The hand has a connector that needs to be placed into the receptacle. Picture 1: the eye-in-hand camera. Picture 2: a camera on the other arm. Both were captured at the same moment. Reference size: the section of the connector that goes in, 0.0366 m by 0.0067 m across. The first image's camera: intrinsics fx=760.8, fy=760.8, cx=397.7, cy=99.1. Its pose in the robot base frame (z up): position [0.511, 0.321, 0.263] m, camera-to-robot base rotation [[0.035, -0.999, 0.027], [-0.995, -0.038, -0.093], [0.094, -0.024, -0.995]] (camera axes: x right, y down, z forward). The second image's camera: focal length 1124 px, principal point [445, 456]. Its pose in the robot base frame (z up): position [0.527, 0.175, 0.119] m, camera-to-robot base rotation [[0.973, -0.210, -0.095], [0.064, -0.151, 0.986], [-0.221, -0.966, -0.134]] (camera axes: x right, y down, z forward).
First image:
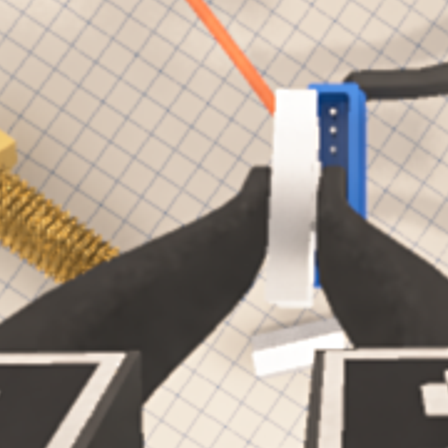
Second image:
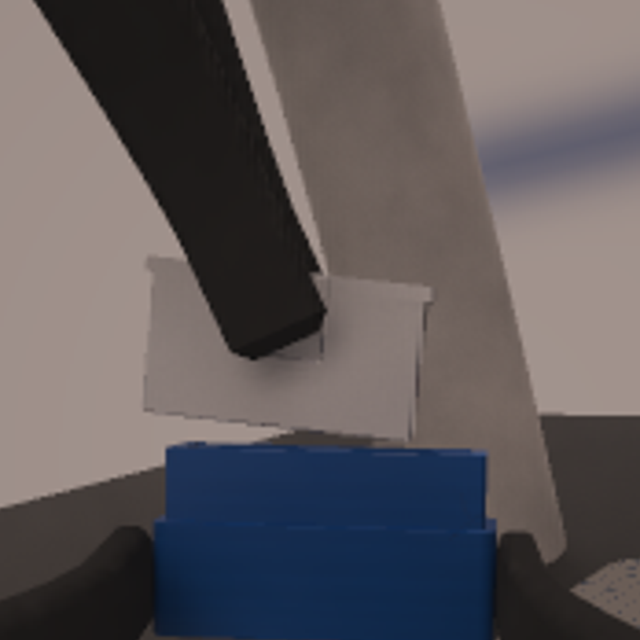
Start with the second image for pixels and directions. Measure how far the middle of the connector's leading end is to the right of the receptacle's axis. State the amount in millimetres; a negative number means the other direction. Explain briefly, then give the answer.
Leading end at [279, 425], receptacle at [331, 448]
Gap along the axis ≈ 2.5 mm
Pushed straight in, it lands at [279, 443]
Its miss has a component of 52.0 px to the left
Scale that way ≈ 7.53 px/mm
Offset = 52.0 / 7.53 = 6.9 mm
Answer: -6.9
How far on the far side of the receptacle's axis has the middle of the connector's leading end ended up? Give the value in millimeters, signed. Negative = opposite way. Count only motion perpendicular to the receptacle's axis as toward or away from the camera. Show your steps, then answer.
Leading end at [279, 425], receptacle at [331, 448]
Gap along the axis ≈ 2.5 mm
Pushed straight in, it lands at [279, 443]
Its miss has a component of 4.2 px further from the camera
Scale that way ≈ 0.55 px/mm
Offset = 4.2 / 0.55 = 7.6 mm
Answer: 7.6
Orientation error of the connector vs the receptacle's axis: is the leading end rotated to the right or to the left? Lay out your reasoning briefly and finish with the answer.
Leading end at [279, 425]
10 mm back along its center line: [286, 352]
If it were straight, that would be at [280, 351]
The difference has a component of 6.1 px to the right
At about 7.44 px/mm, that's 6.1 / 7.44 = 0.8 mm
Its back end leans asin(0.8 / 10) = 5° that way, so its leading end points to the left
Answer: Left
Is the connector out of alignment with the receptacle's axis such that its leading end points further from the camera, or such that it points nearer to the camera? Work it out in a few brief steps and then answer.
If it were straight, the connector would be seen about 87° from end-on
It's seen about 84° from end-on
Its back end leans 87 - 84 = 3° nearer to the camera, so its leading end points further from the camera
Answer: Further
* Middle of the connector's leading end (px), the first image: [299, 214]
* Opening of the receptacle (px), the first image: [332, 177]
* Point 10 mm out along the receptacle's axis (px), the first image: [329, 168]
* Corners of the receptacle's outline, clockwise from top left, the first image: [316, 92], [349, 92], [348, 267], [313, 267]
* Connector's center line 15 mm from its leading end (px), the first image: [293, 197]
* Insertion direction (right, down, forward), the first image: [-0.03, 0.27, 0.96]
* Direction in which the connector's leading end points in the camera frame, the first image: [-0.06, 0.35, 0.94]
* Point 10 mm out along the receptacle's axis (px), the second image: [332, 372]
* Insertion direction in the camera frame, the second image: [-0.02, 1.00, 0.08]
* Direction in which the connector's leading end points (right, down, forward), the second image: [-0.11, 0.99, 0.11]
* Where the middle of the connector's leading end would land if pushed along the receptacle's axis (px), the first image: [300, 216]
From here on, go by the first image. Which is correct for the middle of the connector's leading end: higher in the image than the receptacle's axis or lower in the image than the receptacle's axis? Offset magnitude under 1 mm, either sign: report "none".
Lower
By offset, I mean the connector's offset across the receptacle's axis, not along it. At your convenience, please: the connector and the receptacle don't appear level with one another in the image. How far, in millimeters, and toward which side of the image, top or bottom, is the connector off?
Toward the bottom, 8.1 mm
